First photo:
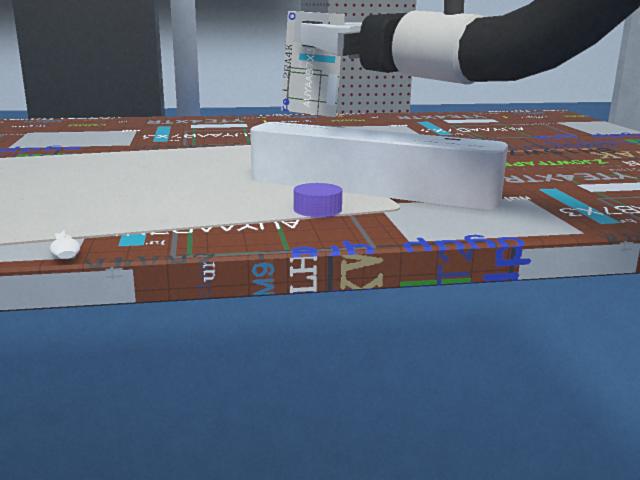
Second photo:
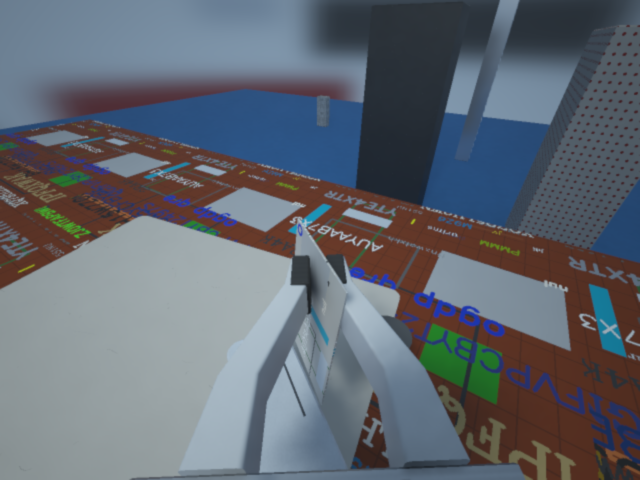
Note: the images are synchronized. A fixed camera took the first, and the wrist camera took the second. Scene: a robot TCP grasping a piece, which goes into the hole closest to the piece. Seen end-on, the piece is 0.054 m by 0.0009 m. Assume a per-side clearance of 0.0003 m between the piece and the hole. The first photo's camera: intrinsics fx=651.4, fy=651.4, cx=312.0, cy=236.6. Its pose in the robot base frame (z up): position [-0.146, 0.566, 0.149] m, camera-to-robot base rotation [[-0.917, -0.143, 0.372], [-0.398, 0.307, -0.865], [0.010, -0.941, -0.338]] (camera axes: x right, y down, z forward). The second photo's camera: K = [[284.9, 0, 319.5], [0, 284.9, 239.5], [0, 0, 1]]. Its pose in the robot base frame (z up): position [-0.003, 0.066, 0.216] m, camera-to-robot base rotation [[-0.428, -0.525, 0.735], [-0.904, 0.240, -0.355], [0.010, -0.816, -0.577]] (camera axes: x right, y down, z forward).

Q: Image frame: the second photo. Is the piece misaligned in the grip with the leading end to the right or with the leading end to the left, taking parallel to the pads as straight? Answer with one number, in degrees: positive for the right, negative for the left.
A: -7

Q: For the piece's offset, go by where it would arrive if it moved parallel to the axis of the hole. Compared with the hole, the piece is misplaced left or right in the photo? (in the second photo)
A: Right

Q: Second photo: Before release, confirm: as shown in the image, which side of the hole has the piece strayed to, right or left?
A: Right

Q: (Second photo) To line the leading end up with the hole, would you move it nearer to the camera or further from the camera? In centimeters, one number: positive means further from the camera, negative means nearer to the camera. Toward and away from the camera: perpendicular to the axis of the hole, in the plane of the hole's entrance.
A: -0.08

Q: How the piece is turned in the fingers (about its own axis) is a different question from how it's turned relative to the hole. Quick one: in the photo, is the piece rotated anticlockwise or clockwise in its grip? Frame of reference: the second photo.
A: It's rotated anticlockwise in its grip.

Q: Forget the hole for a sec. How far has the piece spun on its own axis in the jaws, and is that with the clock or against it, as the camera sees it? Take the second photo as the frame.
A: 22 degrees against the clock

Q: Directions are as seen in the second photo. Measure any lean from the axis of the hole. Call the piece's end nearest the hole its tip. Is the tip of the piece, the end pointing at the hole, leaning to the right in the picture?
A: No

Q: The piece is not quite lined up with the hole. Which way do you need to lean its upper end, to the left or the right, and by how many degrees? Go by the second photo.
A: To the left, 6°

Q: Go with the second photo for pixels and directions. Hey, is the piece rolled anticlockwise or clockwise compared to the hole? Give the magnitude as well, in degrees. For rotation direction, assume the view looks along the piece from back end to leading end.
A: 2° clockwise

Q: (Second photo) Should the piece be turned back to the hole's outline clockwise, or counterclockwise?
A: counterclockwise

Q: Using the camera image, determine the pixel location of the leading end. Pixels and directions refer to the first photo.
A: (308,113)

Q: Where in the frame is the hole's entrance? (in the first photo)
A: (300,126)

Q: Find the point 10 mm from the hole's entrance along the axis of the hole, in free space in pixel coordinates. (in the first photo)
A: (300,114)

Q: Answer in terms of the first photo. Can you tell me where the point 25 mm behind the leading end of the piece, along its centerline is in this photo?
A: (310,85)

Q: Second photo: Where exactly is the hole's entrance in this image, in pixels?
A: (287,373)

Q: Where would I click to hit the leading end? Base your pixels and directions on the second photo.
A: (304,361)

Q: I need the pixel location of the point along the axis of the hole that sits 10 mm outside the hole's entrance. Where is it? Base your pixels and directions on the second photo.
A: (286,364)

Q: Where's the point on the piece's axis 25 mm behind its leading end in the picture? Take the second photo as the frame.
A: (307,335)

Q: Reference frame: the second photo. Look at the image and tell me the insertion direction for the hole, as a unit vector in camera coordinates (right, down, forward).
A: [-0.01, 0.82, 0.58]

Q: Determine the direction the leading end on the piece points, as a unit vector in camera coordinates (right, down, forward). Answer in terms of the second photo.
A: [-0.11, 0.81, 0.57]

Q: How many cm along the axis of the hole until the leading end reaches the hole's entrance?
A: 0.95 cm

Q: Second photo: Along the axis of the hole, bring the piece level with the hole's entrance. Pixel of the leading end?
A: (304,369)

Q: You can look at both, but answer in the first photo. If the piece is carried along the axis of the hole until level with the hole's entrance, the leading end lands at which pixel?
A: (308,124)

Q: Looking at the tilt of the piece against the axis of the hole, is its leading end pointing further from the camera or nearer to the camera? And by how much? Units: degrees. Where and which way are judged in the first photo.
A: 4° nearer

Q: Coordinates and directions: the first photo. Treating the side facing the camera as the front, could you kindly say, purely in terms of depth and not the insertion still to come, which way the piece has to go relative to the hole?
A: Toward the front

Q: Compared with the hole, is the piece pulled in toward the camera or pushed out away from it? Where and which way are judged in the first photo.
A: Pushed out
